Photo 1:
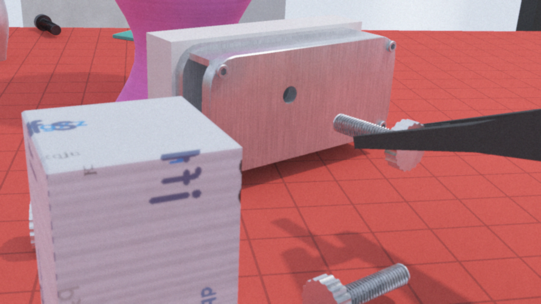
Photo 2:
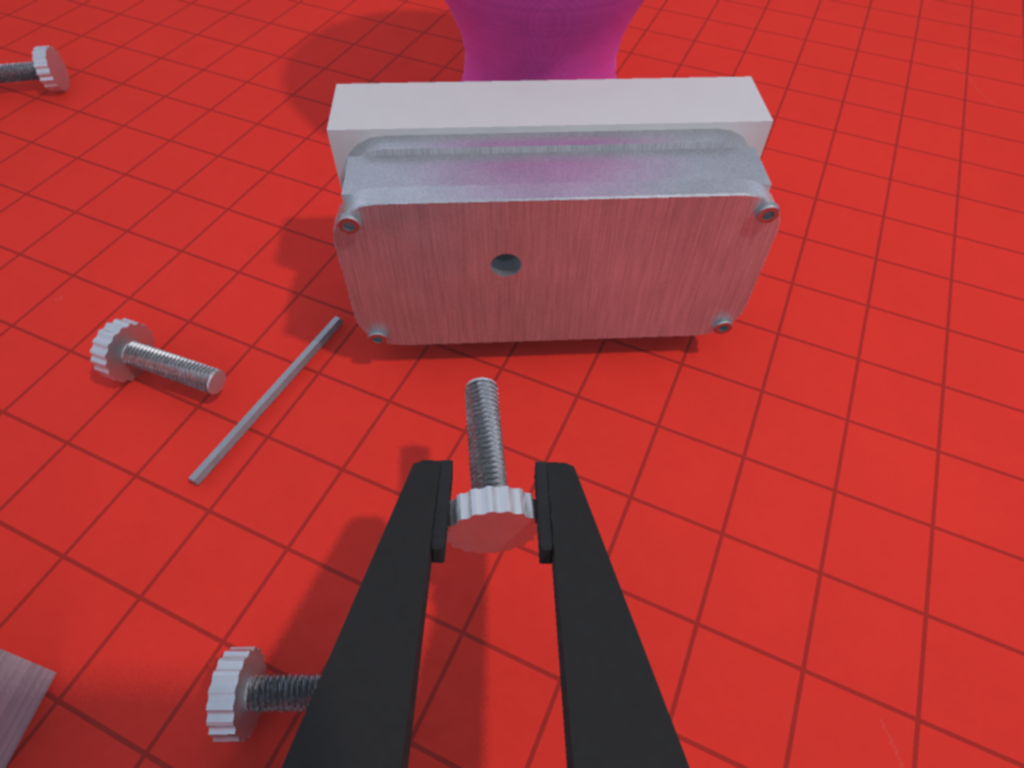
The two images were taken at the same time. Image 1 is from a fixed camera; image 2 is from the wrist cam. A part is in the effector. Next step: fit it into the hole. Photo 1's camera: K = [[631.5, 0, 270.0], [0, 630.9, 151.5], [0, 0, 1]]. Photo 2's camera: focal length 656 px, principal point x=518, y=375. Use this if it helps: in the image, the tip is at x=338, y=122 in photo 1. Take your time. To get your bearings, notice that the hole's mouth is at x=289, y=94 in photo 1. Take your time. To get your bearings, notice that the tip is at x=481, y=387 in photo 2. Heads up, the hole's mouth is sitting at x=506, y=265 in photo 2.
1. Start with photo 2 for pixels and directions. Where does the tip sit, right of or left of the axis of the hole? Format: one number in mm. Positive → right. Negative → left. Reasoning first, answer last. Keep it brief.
Tip at x=481, y=387, hole at x=506, y=265
Gap along the axis ≈ 40.6 mm
Pushed straight in, it lands at x=478, y=266
Its miss has a component of 27.6 px left
Scale that way ≈ 3.66 px/mm
Offset = 27.6 / 3.66 = 7.5 mm
Answer: -7.5

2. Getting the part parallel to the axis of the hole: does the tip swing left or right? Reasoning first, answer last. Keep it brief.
Tip at x=481, y=387
30 mm back along its center line: x=490, y=501
If it were straight, that would be at x=483, y=503
The difference has a component of 7.2 px right
At about 4.8 px/mm, that's 7.2 / 4.8 = 1.5 mm
Its back end leans asin(1.5 / 30) = 3° that way, so its tip points left
Answer: Right

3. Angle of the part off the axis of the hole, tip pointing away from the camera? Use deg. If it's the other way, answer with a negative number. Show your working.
If it were straight, the part would be seen about 54° from end-on
It's seen about 53° from end-on
Its back end leans 54 - 53 = 1° toward the camera, so its tip points away from the camera
Answer: 1
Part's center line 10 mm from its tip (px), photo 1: x=357, y=128
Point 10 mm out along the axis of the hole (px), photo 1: x=304, y=100
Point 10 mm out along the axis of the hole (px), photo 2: x=507, y=291
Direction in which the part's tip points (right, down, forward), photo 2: [-0.10, -0.78, 0.62]
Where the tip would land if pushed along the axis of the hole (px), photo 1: x=277, y=97

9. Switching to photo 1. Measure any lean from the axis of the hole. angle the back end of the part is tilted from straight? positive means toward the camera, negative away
-2°

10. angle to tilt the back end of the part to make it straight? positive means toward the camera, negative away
+2°

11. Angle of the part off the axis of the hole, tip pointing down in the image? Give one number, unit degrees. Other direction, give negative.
3

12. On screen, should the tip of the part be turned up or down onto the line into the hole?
up
